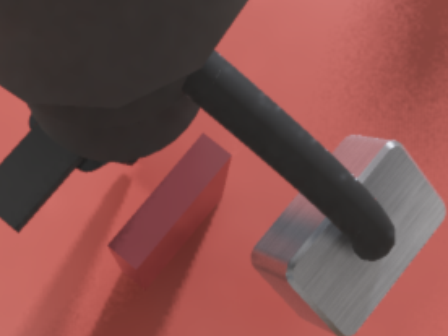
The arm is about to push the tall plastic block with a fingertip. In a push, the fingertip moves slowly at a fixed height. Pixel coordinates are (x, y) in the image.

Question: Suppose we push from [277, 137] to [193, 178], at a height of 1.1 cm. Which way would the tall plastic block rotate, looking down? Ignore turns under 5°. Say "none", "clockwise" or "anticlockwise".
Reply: anticlockwise
